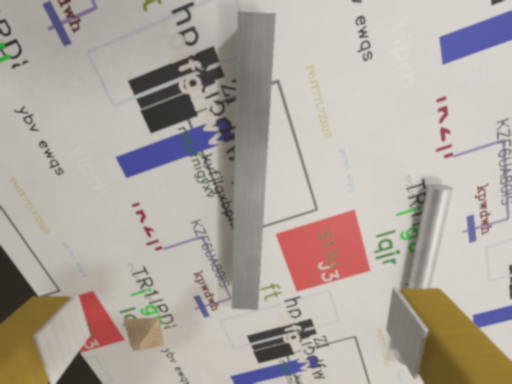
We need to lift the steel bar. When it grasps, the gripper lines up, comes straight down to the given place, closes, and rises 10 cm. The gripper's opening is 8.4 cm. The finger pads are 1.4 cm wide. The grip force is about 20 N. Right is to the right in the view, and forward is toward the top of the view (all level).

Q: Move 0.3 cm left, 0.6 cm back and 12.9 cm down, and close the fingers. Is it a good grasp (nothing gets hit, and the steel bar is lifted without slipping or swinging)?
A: No

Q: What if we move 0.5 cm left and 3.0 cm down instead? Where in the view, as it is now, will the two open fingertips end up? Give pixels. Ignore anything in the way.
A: [120, 255] and [338, 250]

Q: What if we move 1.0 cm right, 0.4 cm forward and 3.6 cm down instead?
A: [162, 238] and [372, 233]

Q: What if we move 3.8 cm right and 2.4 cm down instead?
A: [230, 265] and [464, 260]

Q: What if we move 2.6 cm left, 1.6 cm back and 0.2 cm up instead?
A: [3, 363] and [293, 358]
